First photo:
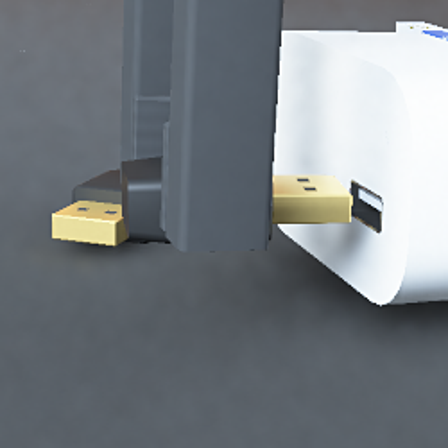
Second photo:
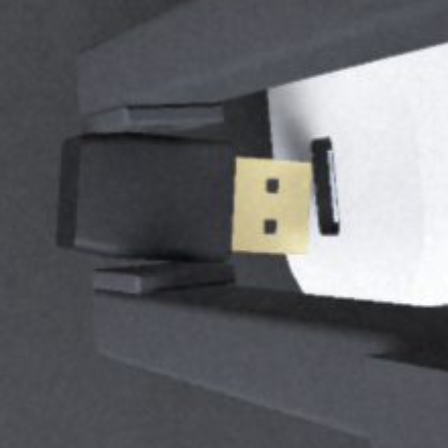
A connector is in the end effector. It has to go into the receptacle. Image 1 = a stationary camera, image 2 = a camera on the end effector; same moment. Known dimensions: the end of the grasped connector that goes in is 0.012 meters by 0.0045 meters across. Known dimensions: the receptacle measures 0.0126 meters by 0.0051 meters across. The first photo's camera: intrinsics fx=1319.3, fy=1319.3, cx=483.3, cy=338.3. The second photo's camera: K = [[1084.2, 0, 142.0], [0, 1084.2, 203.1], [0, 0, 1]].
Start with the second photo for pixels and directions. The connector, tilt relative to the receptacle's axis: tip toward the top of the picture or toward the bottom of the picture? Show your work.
Tip at (302, 209)
30 mm back along its center line: (85, 193)
If it were straight, that would be at (86, 229)
The difference has a component of 36.4 px toward the top of the picture
At about 8.14 px/mm, that's 36.4 / 8.14 = 4.5 mm
Its tail end leans asin(4.5 / 30) = 9° that way, so its tip points toward the bottom of the picture
Answer: down

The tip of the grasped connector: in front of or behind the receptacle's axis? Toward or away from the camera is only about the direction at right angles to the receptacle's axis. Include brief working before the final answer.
The second photo: tip at (302, 209), receptacle at (325, 186)
The first photo: tip at (342, 198), receptacle at (365, 206)
Let g be the gap along the axis, d the offset away from the second photo's camera, and s the offset downward in the second photo
s ≈ 2.7 mm
In the second photo it looks 3.3 mm out along the axis: 0.87 g + 0.5 d - 0.01 s = 3.3
In the first photo it looks -1.3 mm across the axis (down is positive): 0.97 d + 0.26 s = -1.3
Solving: g = 5.0 mm, d = -2.1 mm
Answer: in front

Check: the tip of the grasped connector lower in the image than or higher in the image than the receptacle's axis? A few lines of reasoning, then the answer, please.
Tip at (302, 209), receptacle at (325, 186)
Gap along the axis ≈ 5.0 mm
Pushed straight in, it lands at (335, 206)
Its miss has a component of 20.1 px toward the bottom of the picture
Scale that way ≈ 7.42 px/mm
Offset = 20.1 / 7.42 = 2.7 mm
Answer: lower
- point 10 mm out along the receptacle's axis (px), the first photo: (305, 208)
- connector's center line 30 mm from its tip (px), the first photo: (140, 199)
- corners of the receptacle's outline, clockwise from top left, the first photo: (351, 181), (382, 200), (380, 232), (350, 212)
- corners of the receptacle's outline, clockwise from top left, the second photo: (312, 142), (330, 139), (339, 232), (320, 233)
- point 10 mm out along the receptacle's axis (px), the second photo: (259, 192)
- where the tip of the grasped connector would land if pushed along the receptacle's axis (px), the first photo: (372, 197)

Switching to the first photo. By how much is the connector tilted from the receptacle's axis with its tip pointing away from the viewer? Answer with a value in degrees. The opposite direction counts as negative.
-8

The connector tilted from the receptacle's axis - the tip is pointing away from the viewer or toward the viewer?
toward
